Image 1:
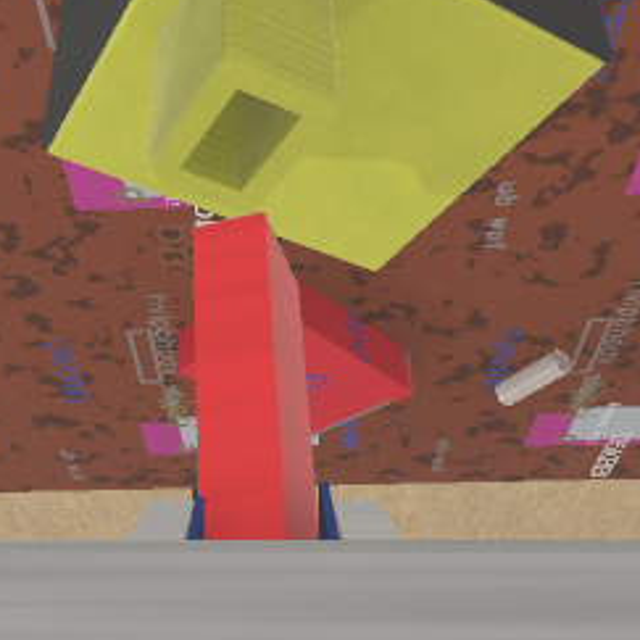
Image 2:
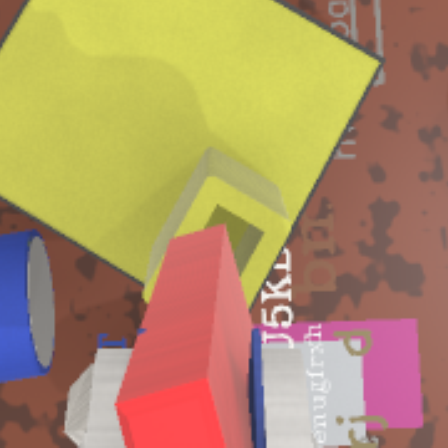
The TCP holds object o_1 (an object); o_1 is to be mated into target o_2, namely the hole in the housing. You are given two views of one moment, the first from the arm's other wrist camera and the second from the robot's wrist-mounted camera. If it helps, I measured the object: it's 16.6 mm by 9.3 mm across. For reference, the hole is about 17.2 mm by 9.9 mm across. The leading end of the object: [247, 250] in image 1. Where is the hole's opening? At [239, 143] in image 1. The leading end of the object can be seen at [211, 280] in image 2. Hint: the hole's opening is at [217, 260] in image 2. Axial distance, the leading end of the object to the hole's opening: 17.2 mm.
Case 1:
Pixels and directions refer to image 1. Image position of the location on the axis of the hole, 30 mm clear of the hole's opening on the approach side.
[237, 323]
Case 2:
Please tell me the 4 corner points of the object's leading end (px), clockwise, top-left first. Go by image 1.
[204, 224], [257, 212], [286, 274], [238, 284]
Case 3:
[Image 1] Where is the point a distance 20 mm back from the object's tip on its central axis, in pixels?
[254, 385]
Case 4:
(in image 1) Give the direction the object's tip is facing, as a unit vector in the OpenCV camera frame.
[-0.05, -0.86, 0.52]
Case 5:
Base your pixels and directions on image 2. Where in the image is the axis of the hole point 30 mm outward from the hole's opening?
[220, 322]
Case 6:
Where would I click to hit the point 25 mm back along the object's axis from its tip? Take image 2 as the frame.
[204, 333]
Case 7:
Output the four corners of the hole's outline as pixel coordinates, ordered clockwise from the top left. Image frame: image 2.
[217, 203], [264, 232], [217, 318], [169, 289]
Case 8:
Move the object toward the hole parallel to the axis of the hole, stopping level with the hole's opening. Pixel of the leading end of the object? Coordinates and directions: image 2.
[211, 249]
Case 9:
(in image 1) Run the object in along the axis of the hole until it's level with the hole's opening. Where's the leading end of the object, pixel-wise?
[247, 153]
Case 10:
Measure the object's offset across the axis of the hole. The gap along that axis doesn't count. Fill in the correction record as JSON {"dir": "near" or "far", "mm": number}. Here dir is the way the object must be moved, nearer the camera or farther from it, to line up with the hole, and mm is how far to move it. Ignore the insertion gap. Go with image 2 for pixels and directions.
{"dir": "far", "mm": 1.9}
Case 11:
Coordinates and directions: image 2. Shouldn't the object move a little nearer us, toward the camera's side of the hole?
No
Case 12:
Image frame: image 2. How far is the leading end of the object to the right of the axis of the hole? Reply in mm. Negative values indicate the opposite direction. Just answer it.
-1.1
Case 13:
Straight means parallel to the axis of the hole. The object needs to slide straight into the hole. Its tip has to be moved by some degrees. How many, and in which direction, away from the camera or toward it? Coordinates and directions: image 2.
2 degrees, toward the camera.
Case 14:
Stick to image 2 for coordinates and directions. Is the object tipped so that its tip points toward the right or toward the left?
Its tip points toward the right.
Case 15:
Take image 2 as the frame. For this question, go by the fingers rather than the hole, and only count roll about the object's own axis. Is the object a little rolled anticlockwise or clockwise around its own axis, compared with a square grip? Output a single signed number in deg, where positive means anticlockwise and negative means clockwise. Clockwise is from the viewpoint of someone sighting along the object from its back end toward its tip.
16
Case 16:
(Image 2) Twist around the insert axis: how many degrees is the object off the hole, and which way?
46°, counterclockwise
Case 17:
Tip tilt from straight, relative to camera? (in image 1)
2° toward the camera.
